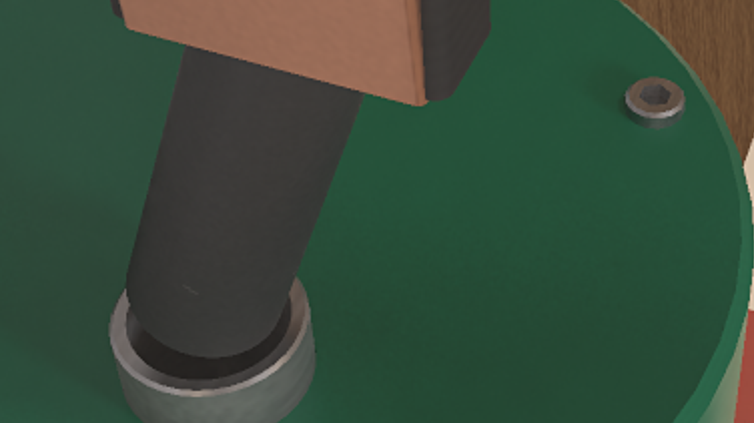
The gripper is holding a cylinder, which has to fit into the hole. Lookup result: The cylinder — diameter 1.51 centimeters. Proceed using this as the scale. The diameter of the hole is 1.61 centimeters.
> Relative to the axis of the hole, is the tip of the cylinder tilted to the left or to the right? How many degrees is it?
left, 16°
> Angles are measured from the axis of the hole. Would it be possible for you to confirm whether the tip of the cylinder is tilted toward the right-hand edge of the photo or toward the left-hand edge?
It is tilted toward the left-hand edge.
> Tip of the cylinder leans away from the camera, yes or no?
Yes
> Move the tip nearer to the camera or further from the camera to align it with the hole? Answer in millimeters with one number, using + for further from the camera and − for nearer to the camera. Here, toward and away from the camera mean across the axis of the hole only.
0
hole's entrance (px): (209, 314)
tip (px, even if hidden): (203, 297)
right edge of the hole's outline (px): (290, 298)
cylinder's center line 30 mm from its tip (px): (264, 104)
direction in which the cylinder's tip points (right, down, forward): [-0.31, 0.58, 0.76]
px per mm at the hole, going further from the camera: 7.7
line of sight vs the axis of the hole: 41°
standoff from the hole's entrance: 3 mm
